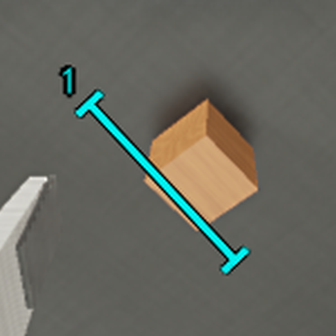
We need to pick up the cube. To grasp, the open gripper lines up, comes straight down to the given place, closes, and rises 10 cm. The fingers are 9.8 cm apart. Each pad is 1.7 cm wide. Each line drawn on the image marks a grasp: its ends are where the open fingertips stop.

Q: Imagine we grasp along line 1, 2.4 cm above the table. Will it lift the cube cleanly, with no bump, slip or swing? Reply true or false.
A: true
